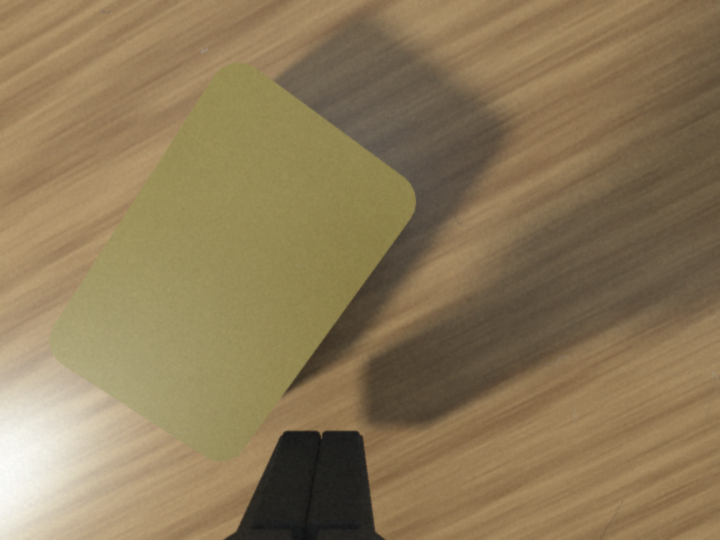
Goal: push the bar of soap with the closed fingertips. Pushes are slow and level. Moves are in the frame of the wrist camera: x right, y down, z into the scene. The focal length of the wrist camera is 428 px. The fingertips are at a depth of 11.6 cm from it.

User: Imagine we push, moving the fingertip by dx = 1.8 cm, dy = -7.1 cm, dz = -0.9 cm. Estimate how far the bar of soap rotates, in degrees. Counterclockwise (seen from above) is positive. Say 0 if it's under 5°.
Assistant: 15

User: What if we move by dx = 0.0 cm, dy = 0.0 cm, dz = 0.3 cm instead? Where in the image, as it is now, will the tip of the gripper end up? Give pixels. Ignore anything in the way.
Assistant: (322, 464)

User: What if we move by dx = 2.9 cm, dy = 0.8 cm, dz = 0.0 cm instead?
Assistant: (428, 499)
